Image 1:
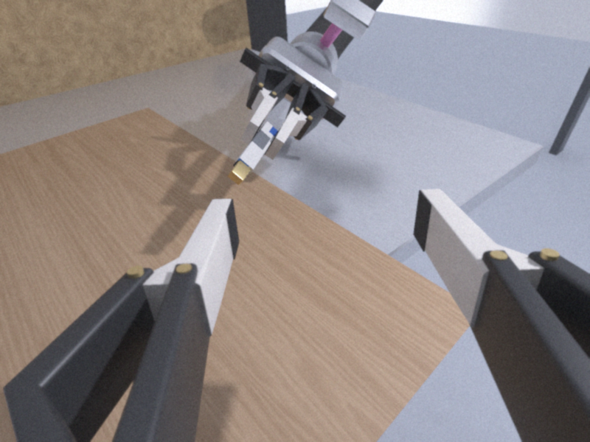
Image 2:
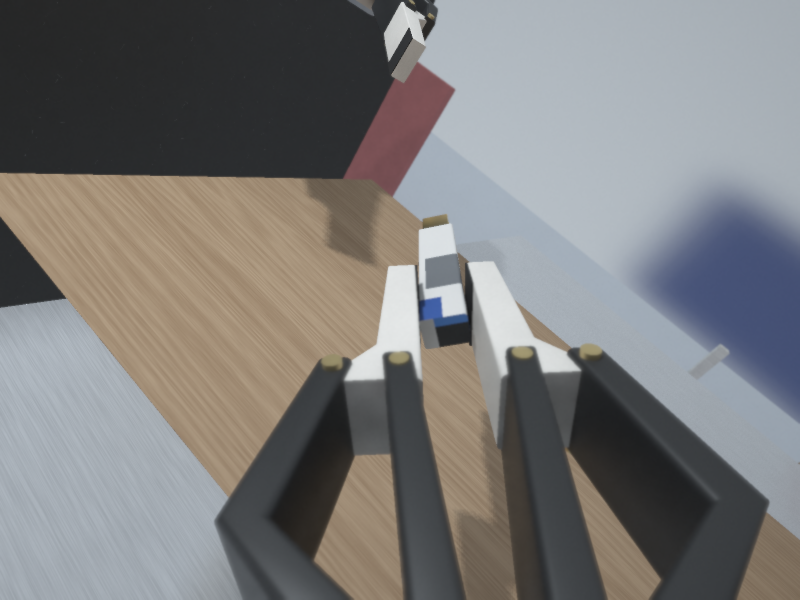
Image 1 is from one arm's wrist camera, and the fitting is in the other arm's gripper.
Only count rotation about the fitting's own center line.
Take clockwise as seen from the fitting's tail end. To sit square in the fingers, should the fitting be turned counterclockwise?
no
